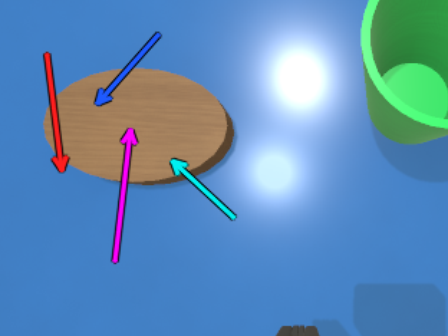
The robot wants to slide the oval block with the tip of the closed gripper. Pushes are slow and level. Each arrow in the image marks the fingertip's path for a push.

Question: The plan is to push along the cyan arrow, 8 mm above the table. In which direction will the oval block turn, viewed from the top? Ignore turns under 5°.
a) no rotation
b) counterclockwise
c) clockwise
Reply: a
